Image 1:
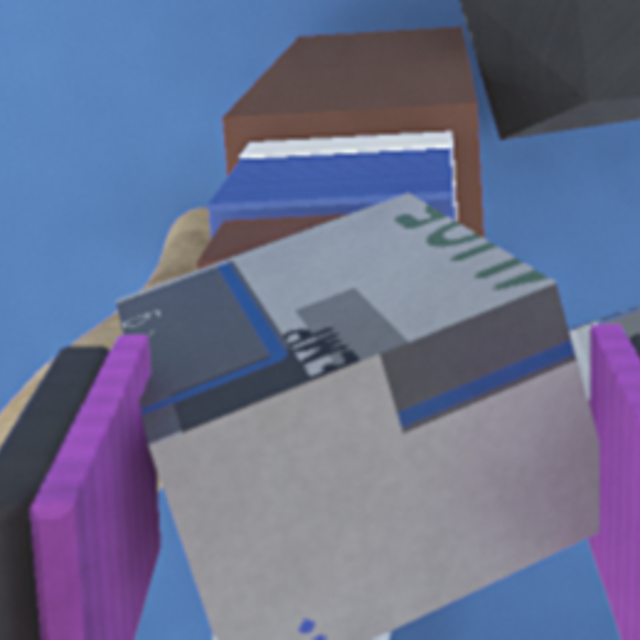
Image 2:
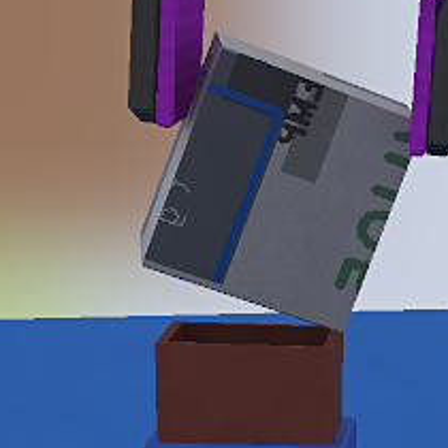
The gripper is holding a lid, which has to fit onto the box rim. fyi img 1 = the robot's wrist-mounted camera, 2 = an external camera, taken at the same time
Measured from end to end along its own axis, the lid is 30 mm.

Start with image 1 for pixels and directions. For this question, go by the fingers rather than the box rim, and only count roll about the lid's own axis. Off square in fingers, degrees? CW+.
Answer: -15°

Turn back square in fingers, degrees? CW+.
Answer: +15°

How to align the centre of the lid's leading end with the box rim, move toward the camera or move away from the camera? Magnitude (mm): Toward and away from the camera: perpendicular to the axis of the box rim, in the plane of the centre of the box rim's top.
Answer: Away, 1 mm

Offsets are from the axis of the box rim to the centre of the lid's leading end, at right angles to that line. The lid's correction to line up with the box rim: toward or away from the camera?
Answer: Away

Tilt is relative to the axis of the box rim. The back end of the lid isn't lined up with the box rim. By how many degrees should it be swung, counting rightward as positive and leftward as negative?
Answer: -18°

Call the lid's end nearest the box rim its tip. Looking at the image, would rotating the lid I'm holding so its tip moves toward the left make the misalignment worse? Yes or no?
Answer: Yes

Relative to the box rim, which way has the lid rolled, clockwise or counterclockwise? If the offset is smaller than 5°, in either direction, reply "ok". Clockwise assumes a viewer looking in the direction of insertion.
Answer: Counterclockwise

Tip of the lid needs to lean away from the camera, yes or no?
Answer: No

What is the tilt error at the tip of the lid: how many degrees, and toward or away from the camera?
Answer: 9° away from the camera
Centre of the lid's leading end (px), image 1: (294,335)
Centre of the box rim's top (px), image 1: (322,323)
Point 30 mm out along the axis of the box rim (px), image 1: (278,493)
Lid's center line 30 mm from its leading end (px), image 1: (400,485)
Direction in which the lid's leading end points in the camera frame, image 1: [-0.29, -0.09, 0.95]
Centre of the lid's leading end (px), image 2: (239,285)
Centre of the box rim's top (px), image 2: (251,334)
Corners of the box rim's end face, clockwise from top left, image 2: (173,321), (342,326), (332,348), (154,343)
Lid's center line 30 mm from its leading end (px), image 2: (318,78)
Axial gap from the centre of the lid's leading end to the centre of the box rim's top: 6 mm
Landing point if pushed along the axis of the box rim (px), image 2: (240,331)
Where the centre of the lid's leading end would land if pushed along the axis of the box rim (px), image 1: (303,308)
